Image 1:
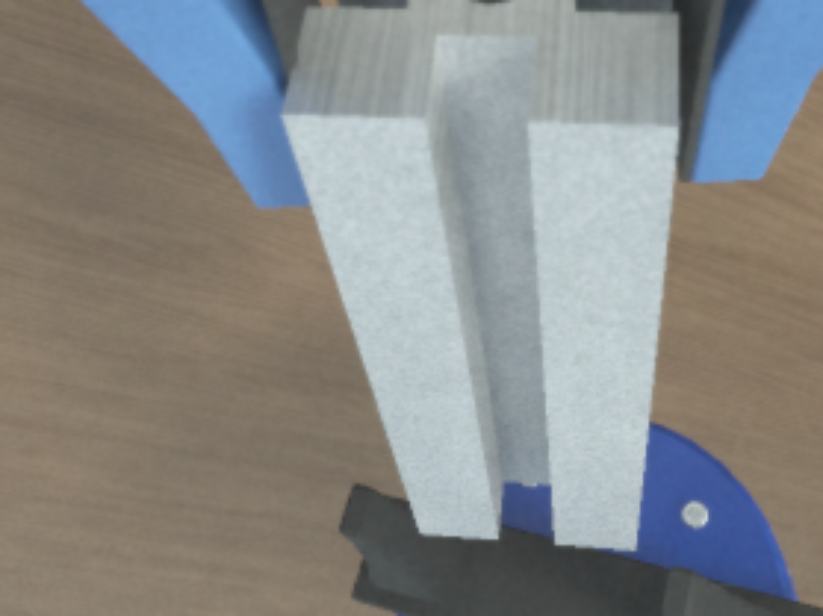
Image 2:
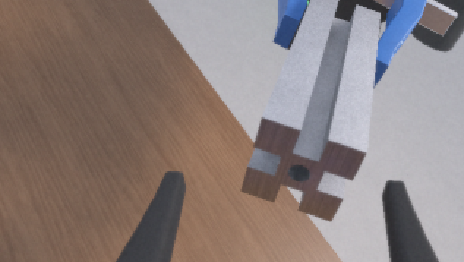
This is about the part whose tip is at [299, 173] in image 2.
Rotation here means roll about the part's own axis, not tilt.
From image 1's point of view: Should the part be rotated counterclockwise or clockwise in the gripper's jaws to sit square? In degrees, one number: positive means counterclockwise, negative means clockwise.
+7

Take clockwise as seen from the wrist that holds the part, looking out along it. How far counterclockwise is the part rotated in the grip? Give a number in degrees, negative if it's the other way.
-7

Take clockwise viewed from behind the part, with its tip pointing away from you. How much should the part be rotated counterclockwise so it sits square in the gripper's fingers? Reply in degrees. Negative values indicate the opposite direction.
+7
